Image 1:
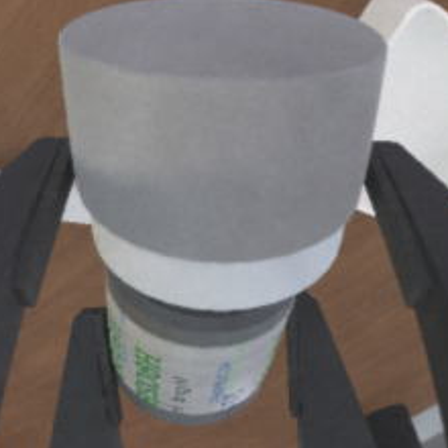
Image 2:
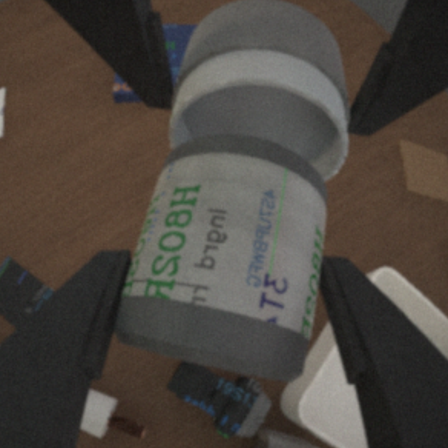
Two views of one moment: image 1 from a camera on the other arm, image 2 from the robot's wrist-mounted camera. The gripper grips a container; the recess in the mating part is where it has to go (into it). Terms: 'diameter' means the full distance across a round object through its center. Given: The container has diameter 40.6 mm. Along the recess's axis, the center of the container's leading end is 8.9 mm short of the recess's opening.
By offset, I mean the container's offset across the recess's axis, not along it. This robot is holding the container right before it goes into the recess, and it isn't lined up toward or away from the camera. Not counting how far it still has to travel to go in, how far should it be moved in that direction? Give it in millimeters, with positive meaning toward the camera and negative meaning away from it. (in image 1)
+2.4 mm

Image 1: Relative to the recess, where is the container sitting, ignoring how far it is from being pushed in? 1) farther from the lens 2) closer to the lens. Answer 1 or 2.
1

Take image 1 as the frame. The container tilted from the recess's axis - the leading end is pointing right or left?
Right

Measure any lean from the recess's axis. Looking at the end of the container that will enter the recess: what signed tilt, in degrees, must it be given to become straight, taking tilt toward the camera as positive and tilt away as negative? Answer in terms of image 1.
-3°

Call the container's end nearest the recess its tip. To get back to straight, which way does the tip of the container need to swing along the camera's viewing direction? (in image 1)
Away from the camera

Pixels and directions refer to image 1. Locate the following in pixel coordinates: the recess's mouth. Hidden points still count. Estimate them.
(217, 218)

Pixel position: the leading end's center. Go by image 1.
(205, 245)

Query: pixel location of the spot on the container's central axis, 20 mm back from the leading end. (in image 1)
(197, 307)

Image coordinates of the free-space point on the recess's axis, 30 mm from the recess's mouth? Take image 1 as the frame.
(212, 321)

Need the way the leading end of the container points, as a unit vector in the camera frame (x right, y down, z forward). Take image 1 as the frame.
[0.07, -0.85, -0.52]

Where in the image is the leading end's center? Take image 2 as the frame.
(245, 182)

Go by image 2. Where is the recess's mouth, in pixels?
(257, 149)

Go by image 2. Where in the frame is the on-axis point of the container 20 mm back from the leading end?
(229, 257)

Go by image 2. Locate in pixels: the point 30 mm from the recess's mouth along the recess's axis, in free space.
(245, 259)

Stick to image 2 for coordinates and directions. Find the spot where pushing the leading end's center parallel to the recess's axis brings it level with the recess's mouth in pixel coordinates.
(248, 154)

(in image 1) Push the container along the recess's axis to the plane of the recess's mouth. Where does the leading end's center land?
(206, 210)
